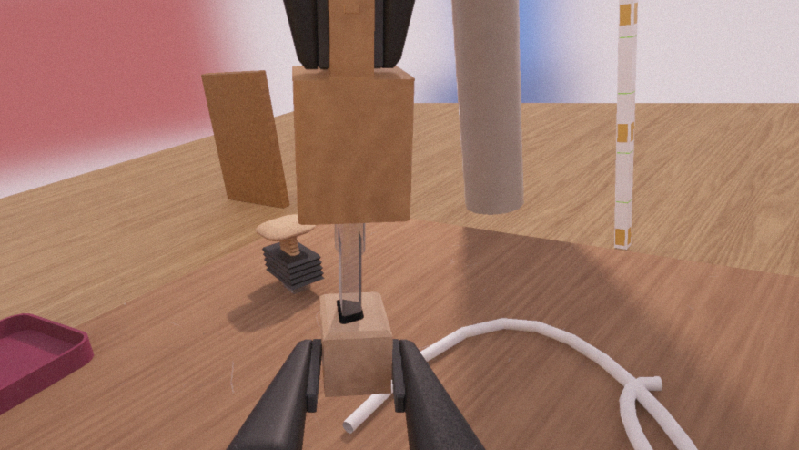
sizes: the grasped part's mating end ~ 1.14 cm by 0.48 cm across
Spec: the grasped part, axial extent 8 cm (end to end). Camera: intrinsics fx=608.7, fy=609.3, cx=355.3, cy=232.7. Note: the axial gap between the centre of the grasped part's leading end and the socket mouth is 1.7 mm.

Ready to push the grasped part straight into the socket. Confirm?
Yes. It's lined up and straight, so slide it straight in.
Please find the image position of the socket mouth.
[350, 310]
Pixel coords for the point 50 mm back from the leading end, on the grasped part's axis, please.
[349, 97]
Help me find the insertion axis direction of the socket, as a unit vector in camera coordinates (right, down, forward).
[0.00, 0.93, 0.36]
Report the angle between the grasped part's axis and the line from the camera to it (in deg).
61.9°
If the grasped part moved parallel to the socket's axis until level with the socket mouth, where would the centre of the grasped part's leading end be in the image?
[350, 311]
